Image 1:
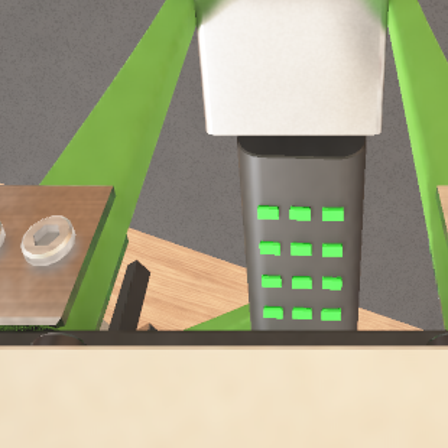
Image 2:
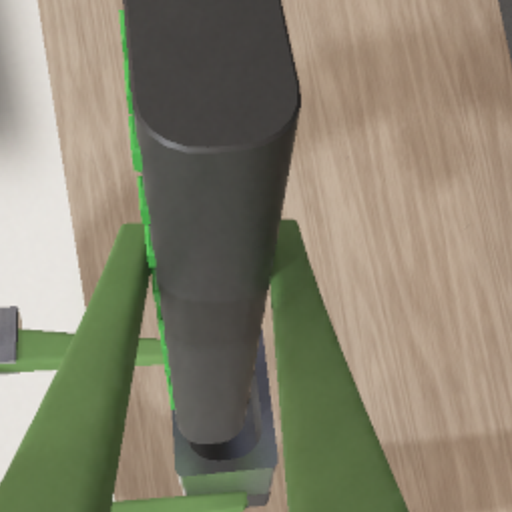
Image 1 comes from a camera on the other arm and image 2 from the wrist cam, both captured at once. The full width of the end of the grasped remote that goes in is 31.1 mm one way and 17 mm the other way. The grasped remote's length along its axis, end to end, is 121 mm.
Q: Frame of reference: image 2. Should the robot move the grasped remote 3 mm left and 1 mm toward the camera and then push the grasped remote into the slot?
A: No. That move goes the wrong way. Shift the grasped remote 3 mm right and 1 mm toward the camera. Then guide it straight in.

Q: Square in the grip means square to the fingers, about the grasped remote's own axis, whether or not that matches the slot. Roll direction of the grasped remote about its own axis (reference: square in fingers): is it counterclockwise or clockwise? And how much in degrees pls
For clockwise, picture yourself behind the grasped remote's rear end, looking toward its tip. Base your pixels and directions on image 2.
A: 6.4° counterclockwise

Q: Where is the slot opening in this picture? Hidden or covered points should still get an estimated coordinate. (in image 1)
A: [295, 101]

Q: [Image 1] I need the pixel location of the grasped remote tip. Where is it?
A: [302, 132]

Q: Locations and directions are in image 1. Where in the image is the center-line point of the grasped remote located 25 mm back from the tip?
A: [303, 209]

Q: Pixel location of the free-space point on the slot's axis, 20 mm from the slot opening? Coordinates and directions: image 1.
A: [297, 167]

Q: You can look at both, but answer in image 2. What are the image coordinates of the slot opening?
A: [220, 394]

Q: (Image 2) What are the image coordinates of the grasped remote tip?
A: [206, 381]

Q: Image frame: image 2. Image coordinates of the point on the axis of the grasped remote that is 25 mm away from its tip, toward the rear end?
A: [206, 346]

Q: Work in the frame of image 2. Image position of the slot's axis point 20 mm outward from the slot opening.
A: [219, 369]

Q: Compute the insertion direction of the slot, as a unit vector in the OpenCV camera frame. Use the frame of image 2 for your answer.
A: [-0.01, 0.44, 0.90]

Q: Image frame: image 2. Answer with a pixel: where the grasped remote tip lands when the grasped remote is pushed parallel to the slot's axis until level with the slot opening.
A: [207, 389]

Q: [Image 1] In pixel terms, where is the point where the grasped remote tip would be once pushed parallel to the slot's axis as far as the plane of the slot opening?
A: [301, 109]

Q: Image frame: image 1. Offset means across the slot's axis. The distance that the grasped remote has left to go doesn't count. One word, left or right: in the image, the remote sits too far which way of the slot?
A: right

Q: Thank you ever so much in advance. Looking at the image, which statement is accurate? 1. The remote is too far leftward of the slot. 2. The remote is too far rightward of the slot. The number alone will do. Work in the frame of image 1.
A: 2

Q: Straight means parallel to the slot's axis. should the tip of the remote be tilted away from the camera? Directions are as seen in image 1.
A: yes
